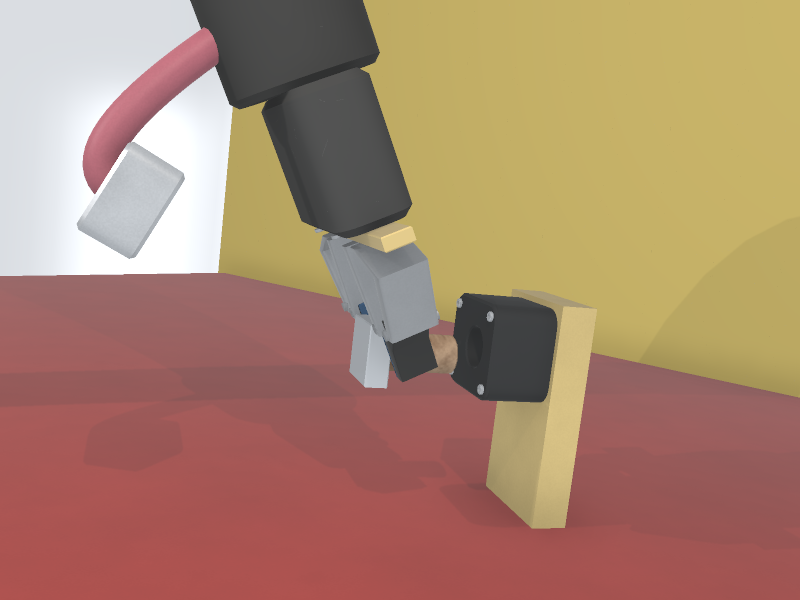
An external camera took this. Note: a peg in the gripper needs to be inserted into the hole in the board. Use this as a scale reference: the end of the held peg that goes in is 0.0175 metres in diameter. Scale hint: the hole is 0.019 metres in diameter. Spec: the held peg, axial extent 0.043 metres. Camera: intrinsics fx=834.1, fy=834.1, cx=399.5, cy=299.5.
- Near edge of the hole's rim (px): (482, 347)
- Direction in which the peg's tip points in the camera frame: [0.95, 0.07, 0.31]
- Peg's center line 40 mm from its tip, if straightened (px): (367, 349)
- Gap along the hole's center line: 11.7 mm
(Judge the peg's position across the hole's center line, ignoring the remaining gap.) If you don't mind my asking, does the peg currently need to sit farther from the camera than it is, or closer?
farther
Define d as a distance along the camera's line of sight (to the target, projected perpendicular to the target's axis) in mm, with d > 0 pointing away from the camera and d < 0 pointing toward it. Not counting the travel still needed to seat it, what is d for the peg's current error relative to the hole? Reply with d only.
-2.1
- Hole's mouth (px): (473, 346)
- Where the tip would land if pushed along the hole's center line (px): (475, 355)
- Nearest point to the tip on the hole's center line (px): (450, 345)
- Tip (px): (451, 354)
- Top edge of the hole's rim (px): (474, 326)
